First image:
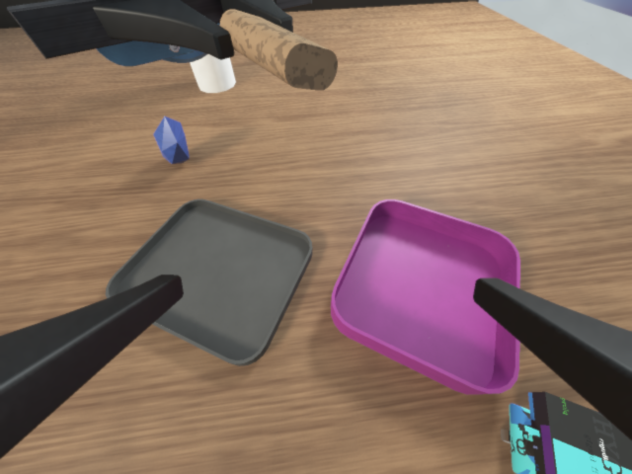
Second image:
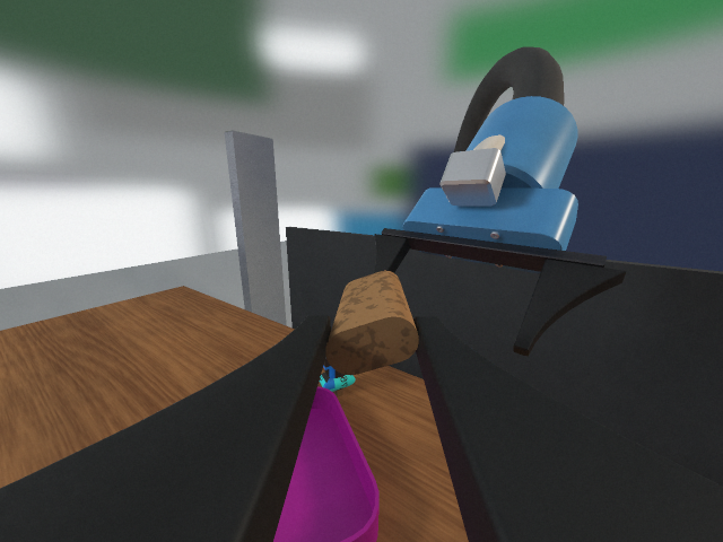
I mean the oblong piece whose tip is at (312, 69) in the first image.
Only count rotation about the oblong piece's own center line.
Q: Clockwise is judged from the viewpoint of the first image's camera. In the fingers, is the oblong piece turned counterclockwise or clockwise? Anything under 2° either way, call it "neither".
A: Clockwise
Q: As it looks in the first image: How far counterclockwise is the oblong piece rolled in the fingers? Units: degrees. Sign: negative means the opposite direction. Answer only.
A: -19
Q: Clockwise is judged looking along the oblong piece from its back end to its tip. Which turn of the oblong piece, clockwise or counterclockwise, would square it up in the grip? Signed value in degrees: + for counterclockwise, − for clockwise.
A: -19
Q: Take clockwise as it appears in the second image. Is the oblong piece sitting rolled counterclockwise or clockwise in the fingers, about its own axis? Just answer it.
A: Counterclockwise
